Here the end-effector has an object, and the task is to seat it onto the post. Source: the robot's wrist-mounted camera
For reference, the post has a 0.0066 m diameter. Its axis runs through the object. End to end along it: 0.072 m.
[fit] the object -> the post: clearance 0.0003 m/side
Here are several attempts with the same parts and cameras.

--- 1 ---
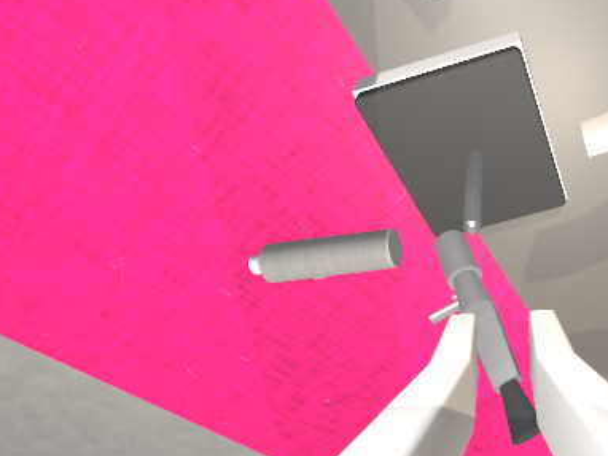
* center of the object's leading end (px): (450, 241)
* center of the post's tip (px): (471, 230)
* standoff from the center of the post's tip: 5.5 mm

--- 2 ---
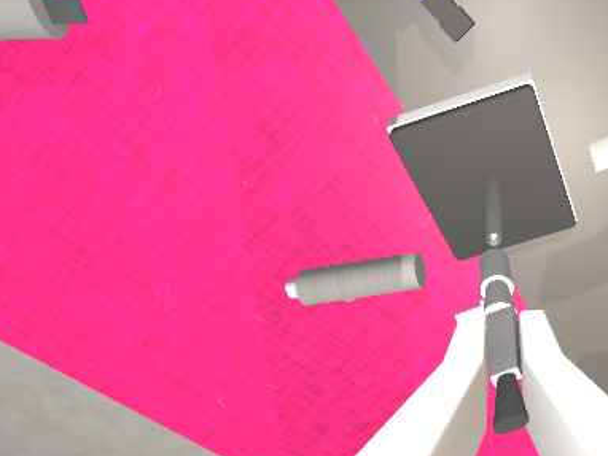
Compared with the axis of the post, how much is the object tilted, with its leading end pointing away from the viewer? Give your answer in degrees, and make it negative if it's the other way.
9
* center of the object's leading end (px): (494, 261)
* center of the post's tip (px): (494, 242)
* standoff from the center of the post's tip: 15.5 mm

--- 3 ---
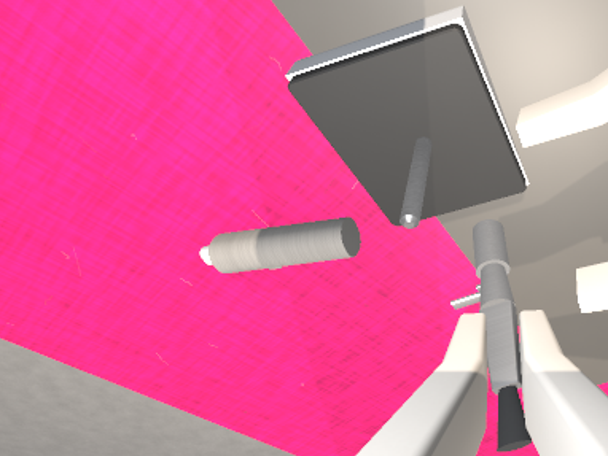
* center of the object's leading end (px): (488, 229)
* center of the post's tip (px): (409, 225)
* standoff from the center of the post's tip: 0.6 mm

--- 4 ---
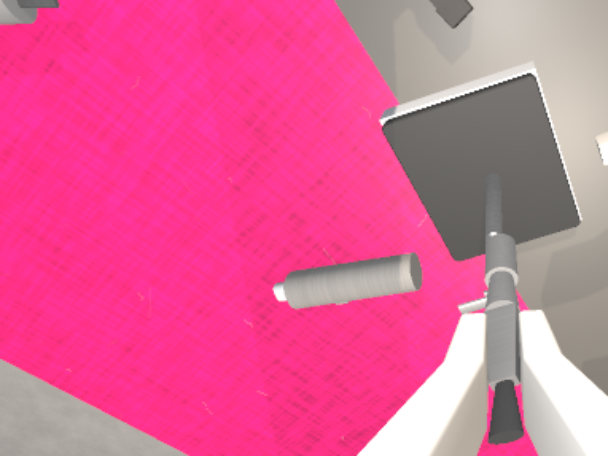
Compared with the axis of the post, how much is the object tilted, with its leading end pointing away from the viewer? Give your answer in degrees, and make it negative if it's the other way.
0
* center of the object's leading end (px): (500, 245)
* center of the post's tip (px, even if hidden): (493, 242)
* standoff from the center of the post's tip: 5.1 mm

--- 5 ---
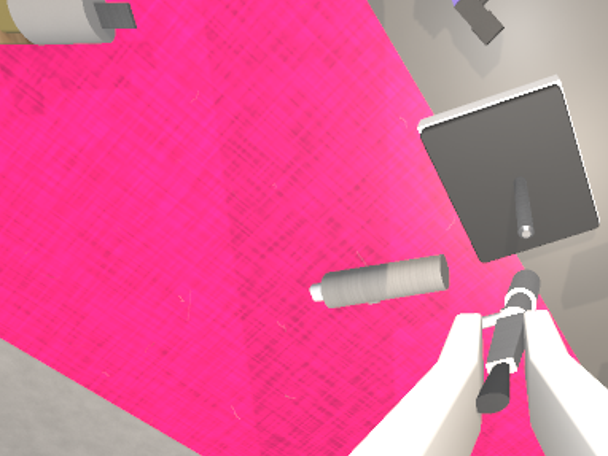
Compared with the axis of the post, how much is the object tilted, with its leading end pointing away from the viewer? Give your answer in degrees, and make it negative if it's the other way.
18
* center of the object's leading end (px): (526, 282)
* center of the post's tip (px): (526, 234)
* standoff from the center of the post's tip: 19.7 mm

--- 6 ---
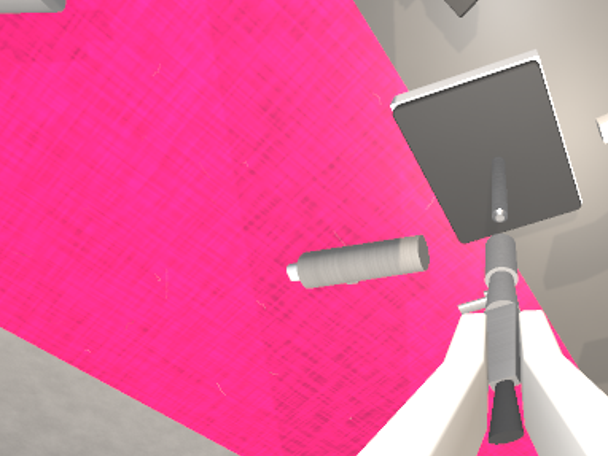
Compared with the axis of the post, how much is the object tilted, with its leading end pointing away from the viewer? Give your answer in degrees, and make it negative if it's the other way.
0
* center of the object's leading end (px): (500, 245)
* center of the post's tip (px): (499, 218)
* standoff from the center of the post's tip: 17.5 mm

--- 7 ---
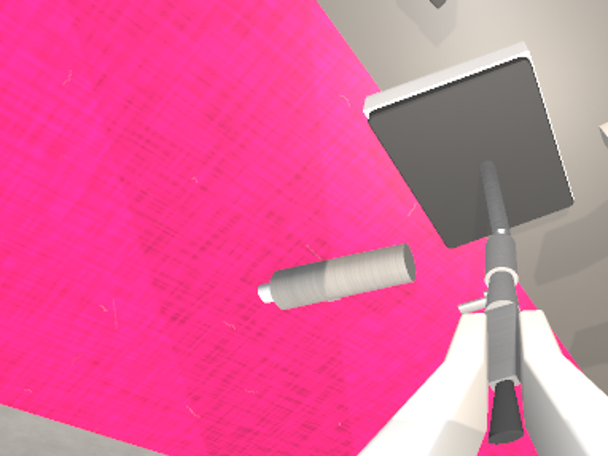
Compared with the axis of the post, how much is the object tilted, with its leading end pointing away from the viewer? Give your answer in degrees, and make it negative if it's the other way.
7
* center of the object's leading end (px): (500, 245)
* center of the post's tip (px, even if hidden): (502, 238)
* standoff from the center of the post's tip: 3.8 mm

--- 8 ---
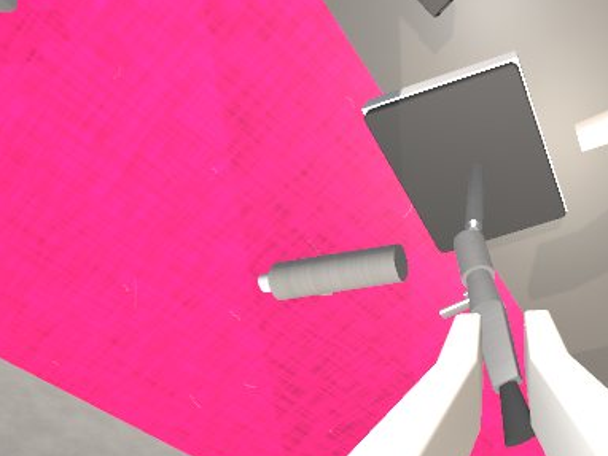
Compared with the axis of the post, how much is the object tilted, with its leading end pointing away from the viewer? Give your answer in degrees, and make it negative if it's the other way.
-3
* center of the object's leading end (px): (468, 240)
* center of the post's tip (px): (473, 229)
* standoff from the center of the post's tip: 9.4 mm
